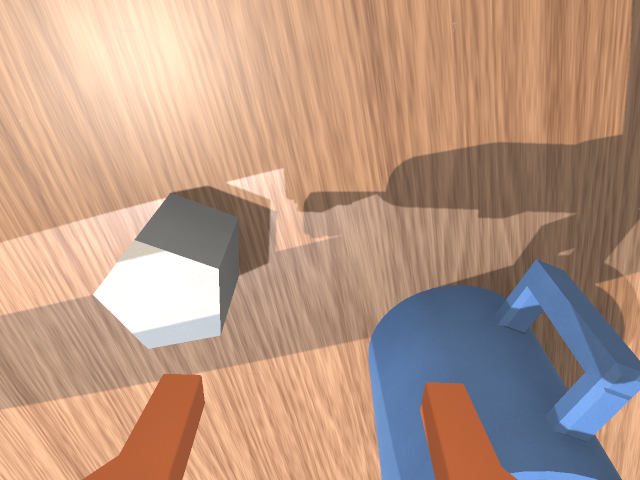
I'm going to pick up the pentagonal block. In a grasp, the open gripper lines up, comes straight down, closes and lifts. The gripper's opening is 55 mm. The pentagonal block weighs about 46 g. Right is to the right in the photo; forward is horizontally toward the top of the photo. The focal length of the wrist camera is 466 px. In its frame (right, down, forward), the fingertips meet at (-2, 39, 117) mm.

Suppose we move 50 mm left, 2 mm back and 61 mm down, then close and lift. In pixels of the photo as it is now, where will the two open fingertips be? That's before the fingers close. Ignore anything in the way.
(106, 268) and (255, 273)

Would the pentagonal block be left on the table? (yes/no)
no
